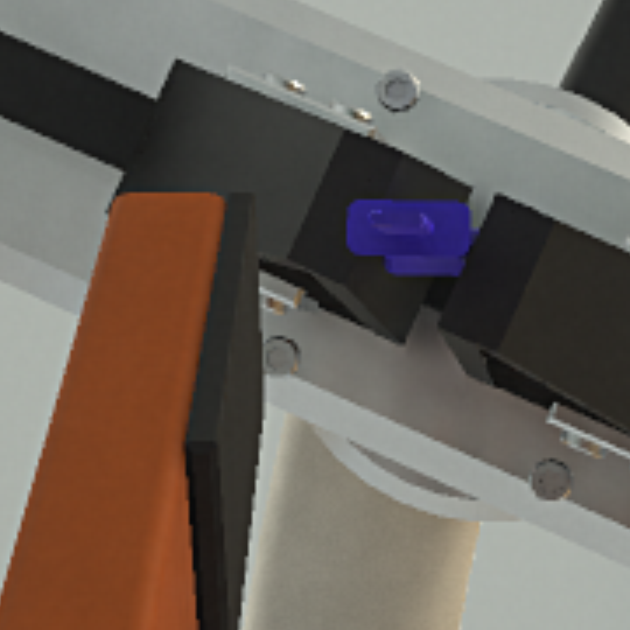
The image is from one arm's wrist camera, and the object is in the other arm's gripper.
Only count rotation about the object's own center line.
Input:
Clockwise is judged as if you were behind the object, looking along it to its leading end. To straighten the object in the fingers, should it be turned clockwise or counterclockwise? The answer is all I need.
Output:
counterclockwise
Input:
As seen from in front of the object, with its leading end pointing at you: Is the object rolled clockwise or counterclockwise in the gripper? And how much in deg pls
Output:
counterclockwise, 22°
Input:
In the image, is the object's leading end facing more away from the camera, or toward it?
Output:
toward
